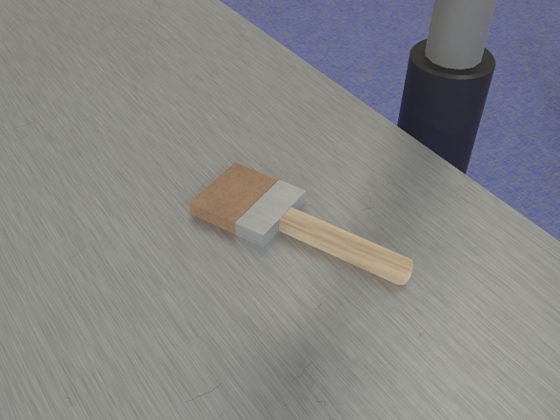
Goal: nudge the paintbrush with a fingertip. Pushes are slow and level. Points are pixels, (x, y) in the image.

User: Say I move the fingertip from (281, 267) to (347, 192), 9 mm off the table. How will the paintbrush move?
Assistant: It slides, and turns counterclockwise by about 40° (seen from above).
